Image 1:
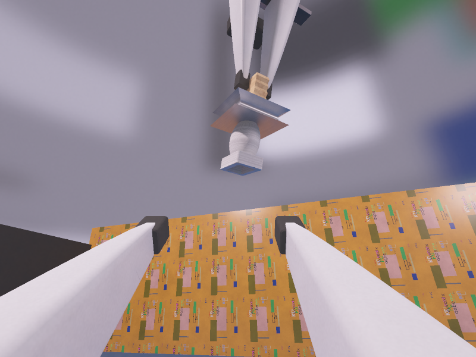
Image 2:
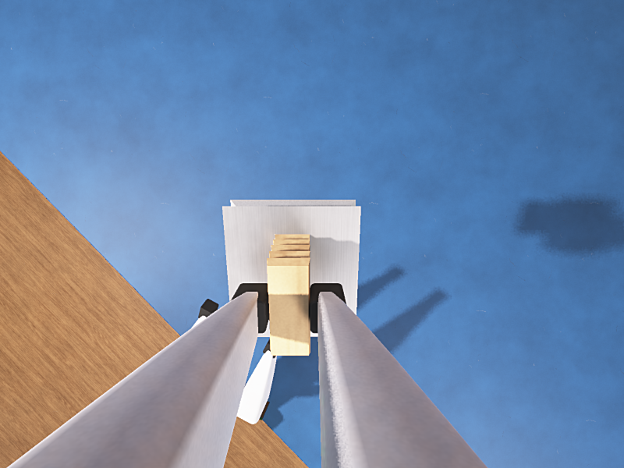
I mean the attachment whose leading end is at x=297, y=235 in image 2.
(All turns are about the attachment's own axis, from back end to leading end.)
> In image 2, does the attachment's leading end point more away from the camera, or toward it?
away
